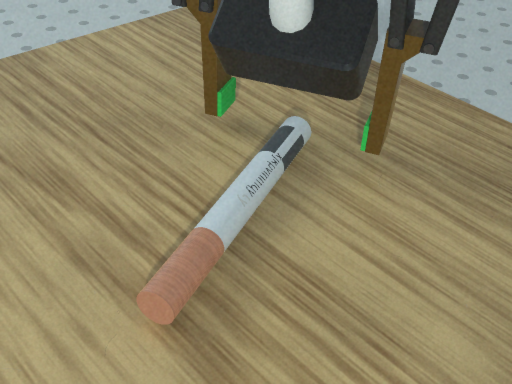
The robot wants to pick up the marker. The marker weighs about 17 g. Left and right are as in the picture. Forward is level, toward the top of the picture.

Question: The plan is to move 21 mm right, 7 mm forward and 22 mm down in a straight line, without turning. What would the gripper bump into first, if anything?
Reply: The table
